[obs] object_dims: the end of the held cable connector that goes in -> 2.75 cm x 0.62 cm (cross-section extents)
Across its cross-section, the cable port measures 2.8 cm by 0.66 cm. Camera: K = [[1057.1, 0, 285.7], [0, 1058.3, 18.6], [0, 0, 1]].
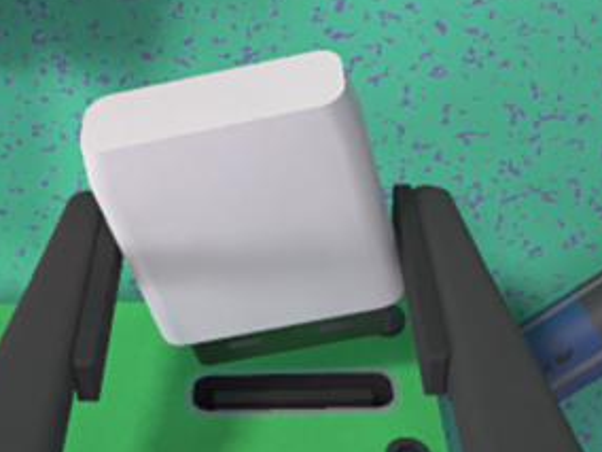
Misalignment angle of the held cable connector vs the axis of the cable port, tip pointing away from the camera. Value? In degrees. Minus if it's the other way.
+10
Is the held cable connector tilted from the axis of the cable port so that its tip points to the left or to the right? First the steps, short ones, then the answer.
Tip at [295, 332]
30 mm back along its center line: [238, 176]
If it were straight, that would be at [296, 144]
The difference has a component of 57.0 px to the left
At about 8.32 px/mm, that's 57.0 / 8.32 = 6.9 mm
Its tail end leans asin(6.9 / 30) = 13° that way, so its tip points to the right
=> right
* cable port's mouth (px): [292, 391]
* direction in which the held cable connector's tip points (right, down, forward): [0.23, 0.78, 0.58]
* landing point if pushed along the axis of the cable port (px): [294, 391]
